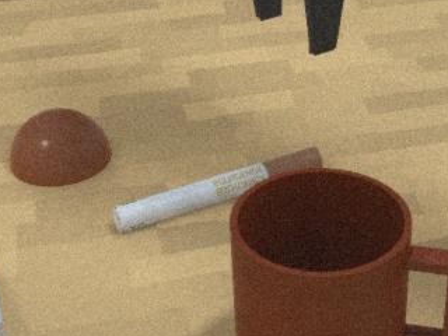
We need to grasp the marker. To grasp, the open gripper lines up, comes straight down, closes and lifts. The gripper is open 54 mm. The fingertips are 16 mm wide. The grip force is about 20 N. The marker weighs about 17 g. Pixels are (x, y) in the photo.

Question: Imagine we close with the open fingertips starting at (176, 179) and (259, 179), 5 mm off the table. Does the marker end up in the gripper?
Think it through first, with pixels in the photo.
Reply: Way in: a finger hits the marker at (262, 164).
Answer: No
